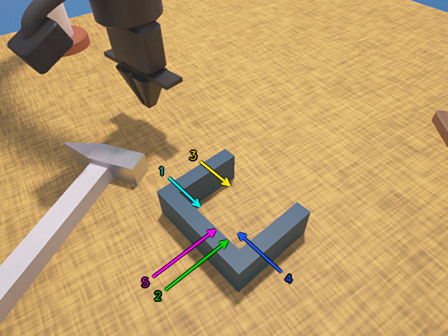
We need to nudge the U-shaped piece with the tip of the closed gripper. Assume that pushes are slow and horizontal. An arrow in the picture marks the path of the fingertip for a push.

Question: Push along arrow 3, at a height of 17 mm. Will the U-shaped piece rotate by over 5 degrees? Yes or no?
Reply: Yes
